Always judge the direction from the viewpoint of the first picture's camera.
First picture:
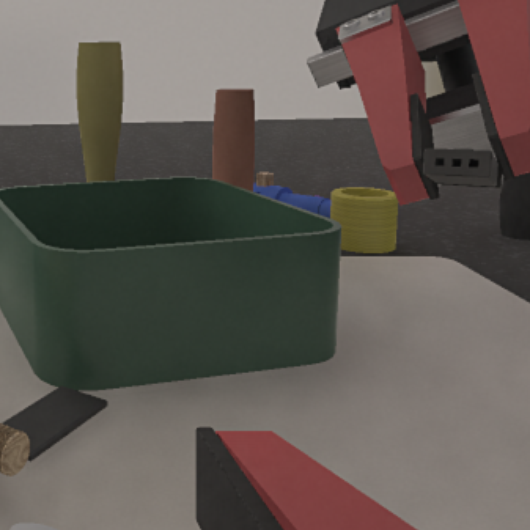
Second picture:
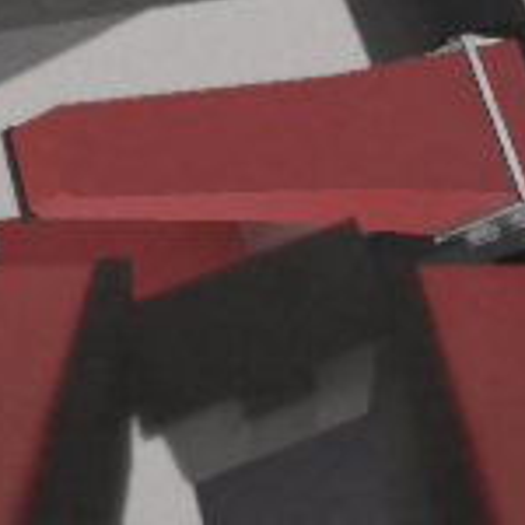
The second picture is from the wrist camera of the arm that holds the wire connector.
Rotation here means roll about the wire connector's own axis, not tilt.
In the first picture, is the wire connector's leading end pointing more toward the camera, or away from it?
toward
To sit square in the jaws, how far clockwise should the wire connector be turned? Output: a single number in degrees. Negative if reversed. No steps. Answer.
-20.3
